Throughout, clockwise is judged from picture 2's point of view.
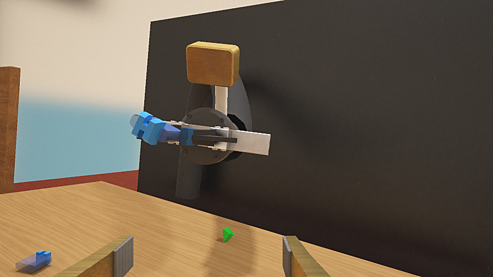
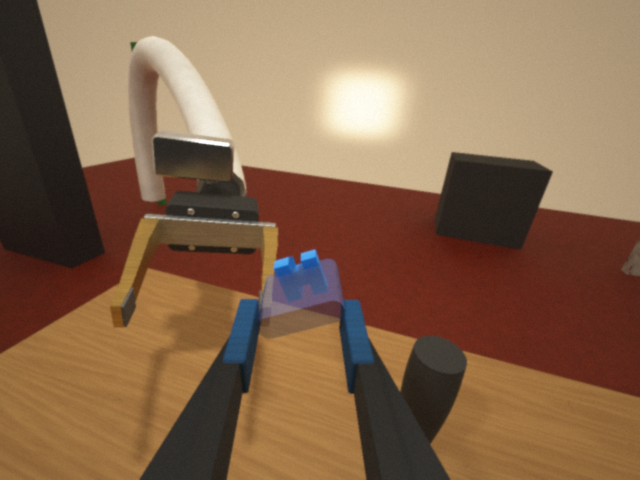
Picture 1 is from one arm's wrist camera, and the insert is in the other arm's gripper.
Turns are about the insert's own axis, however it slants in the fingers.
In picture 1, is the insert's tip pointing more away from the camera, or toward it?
toward
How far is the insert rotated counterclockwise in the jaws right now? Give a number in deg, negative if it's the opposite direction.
20
